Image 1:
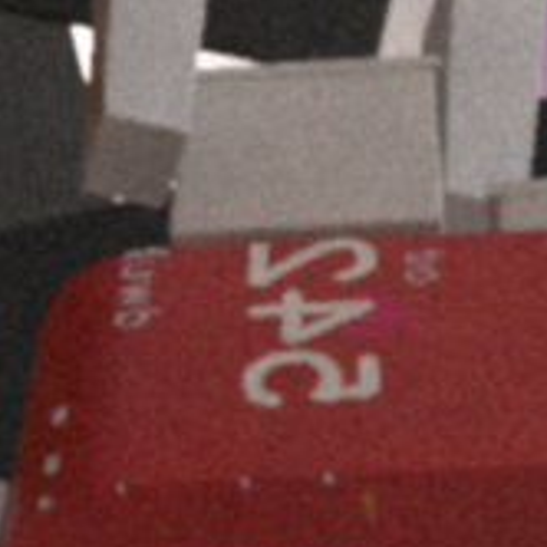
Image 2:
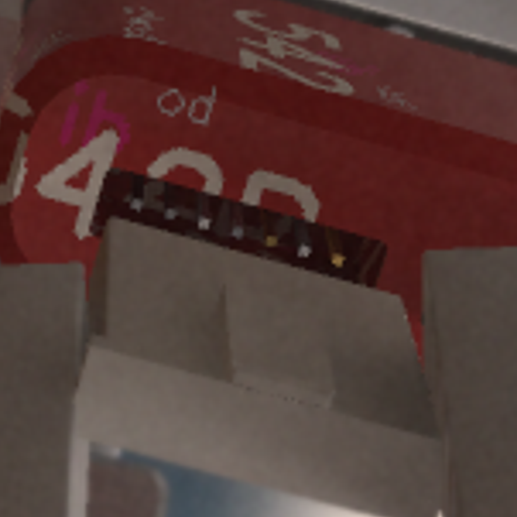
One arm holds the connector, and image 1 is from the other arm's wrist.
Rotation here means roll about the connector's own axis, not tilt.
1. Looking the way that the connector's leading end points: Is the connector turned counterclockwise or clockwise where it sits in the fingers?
Clockwise

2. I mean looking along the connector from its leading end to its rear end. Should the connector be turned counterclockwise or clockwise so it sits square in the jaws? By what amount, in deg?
Clockwise, 19°

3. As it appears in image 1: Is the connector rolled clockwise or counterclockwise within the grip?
Counterclockwise

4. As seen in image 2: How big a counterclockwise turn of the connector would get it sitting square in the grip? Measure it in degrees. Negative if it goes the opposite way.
+19
